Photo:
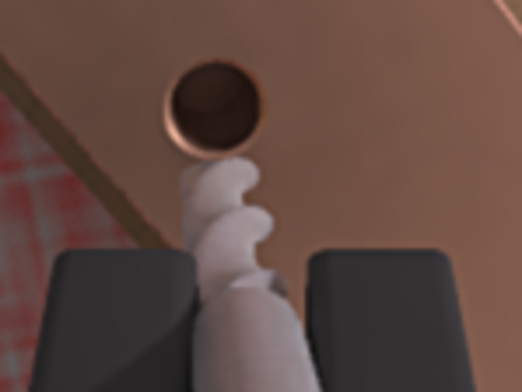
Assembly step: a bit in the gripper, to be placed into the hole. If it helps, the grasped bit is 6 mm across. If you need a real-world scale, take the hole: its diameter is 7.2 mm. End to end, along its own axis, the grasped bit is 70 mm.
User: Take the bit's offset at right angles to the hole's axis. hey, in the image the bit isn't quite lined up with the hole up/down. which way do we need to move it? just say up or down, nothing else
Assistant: up
